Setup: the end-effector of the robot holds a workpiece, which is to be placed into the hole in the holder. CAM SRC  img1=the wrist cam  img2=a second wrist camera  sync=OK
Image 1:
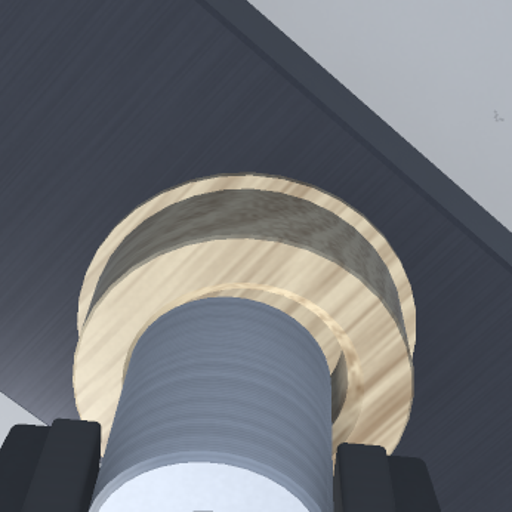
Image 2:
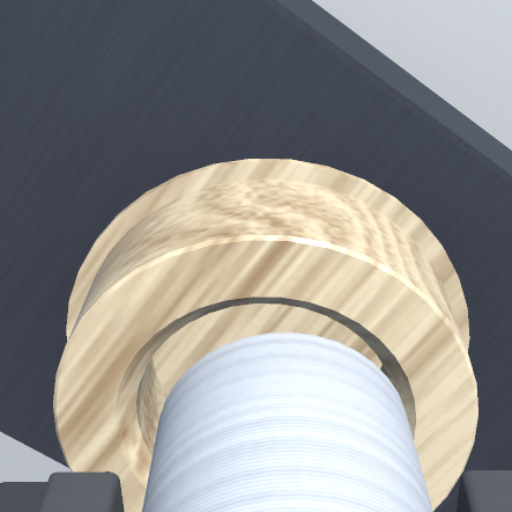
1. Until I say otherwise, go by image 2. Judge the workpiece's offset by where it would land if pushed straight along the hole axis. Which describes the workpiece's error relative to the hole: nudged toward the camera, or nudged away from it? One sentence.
It's nudged away from the camera.

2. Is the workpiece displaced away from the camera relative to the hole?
Yes

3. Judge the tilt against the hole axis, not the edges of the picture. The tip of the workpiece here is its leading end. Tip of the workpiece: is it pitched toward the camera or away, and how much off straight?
Away, 3°

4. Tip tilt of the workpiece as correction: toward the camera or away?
As correction, the tip should be tilted 3° toward the camera.

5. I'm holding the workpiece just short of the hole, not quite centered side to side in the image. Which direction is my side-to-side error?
Rightward.

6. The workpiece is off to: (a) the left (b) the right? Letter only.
b

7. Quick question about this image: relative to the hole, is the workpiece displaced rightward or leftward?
It's displaced rightward.
